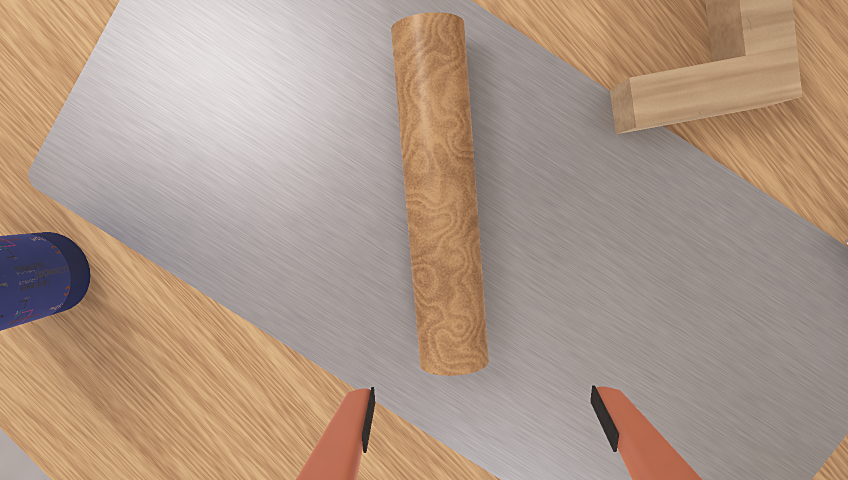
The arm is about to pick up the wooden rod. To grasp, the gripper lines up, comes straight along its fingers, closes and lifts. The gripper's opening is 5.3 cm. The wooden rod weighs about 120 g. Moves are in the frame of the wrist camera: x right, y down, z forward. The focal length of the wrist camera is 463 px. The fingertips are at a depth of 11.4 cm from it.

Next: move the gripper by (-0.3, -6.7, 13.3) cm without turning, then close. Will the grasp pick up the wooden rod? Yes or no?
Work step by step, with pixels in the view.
Open fingertips: (396, 187) and (495, 185)
Their height above the table: 1.9 cm
Way in: clear.
The fingers overlap it by 2.1 cm from their tips.
Width at the pads: 3.7 cm
Once gripped, the pads press on it head-on.
Weight: about 120 g
Center of mass: (441, 200)
The pads can hold that.
Answer: Yes

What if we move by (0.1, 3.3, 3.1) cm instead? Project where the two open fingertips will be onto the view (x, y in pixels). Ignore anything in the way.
(388, 468) and (558, 467)

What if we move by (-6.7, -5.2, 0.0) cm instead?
(104, 183) and (317, 178)
